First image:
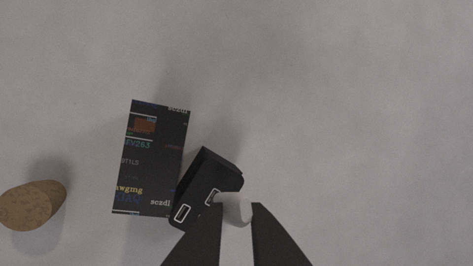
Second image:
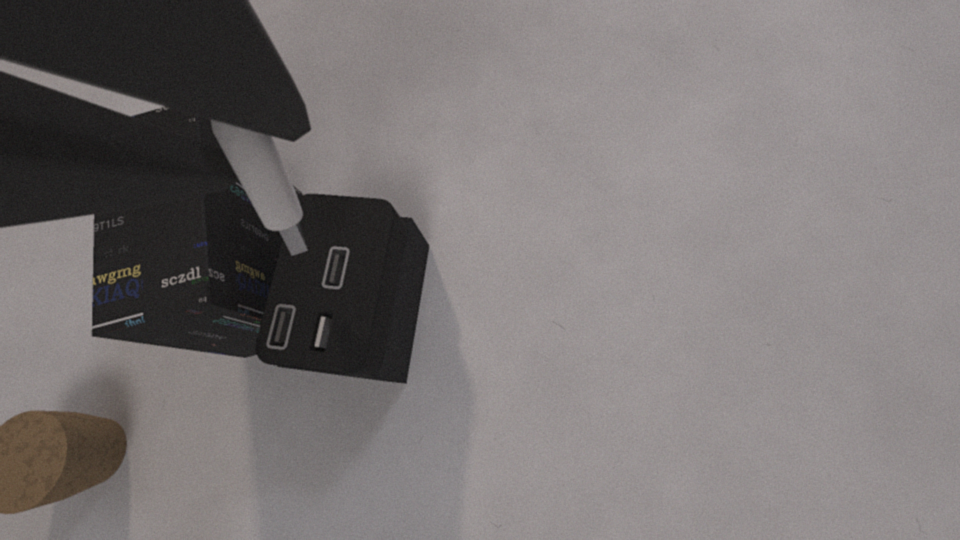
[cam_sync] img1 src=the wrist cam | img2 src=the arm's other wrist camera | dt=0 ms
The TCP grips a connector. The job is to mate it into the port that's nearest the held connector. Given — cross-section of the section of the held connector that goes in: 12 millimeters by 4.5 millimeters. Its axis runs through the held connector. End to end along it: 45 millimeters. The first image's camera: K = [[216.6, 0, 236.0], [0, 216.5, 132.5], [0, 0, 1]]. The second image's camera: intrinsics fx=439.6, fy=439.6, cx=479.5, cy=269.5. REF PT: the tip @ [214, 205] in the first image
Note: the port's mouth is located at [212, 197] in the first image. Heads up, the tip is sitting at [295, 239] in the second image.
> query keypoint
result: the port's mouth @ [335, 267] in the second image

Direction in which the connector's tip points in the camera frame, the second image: [0.00, 0.63, 0.78]
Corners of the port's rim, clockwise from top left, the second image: [332, 248], [347, 250], [339, 286], [324, 285]

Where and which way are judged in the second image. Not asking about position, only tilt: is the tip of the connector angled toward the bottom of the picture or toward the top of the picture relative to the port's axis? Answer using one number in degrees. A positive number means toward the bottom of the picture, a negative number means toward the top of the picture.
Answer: 22.7

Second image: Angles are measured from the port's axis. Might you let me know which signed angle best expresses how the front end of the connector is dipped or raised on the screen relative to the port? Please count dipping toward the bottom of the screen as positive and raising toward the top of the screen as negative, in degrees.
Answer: +22.7°
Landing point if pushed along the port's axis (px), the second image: [328, 262]

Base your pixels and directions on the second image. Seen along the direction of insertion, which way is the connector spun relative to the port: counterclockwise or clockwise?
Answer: It's spun counterclockwise.

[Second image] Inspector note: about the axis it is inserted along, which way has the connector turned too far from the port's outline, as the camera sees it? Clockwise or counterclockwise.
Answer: counterclockwise
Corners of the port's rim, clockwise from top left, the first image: [214, 188], [219, 192], [211, 206], [205, 203]
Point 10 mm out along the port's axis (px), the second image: [322, 258]
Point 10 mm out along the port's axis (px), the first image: [214, 202]
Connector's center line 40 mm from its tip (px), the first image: [241, 209]
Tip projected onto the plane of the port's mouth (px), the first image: [210, 194]
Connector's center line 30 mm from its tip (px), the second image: [253, 151]

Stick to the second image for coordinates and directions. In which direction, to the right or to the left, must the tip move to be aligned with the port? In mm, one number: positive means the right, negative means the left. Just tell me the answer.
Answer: 2.6

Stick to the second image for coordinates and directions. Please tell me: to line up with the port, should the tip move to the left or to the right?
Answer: Right

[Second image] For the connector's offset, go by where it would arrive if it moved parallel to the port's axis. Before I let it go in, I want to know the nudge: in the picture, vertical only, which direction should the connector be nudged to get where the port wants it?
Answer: Down

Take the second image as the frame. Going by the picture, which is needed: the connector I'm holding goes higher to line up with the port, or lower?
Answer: lower

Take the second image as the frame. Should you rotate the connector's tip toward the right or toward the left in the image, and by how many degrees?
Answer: Toward the right, 5.0°

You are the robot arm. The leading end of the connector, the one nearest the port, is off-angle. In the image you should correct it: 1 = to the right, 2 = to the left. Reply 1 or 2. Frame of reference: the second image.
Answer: 1
